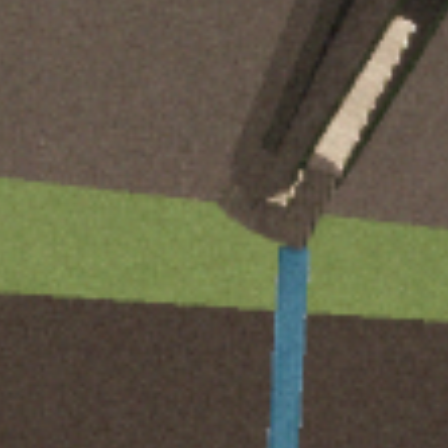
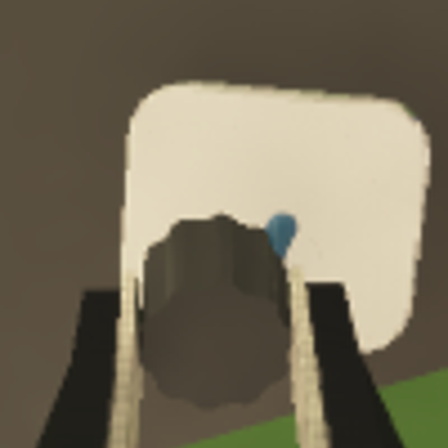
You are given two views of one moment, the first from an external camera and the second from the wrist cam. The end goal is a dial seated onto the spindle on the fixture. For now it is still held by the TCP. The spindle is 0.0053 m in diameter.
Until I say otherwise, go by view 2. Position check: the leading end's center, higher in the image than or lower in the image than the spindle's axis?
Higher

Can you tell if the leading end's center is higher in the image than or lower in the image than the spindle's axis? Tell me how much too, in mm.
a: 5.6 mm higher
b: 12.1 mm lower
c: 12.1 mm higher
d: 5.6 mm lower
a

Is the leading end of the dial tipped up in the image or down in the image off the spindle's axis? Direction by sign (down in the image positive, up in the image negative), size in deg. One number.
-21.4

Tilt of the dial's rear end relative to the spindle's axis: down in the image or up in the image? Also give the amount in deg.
Down, 21.4°
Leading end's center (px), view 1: (261, 224)
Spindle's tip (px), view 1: (294, 248)
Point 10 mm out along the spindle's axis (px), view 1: (297, 191)
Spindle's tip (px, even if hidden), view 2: (233, 315)
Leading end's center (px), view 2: (213, 276)
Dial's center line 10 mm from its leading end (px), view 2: (215, 325)
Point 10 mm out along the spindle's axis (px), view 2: (222, 335)
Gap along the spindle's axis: 3.8 mm
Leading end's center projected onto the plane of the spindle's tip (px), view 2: (218, 269)
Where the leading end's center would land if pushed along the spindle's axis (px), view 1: (260, 246)
